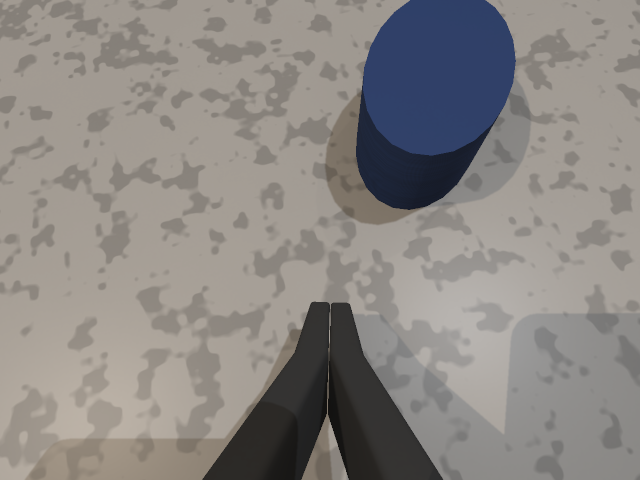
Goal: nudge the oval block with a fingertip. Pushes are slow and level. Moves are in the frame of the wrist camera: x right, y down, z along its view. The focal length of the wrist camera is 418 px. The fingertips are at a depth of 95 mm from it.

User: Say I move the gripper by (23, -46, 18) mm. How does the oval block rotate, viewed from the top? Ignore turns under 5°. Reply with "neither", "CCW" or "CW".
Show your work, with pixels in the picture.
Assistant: The push goes from (329, 333) to (412, 147).
In the picture, it goes mostly up.
The center of mass is at (427, 102). Projected to the push's height, it's at (425, 108).
The push's line passes through the center of mass.
Pushing up, through the center of mass, slides it with almost no turn.
Answer: neither
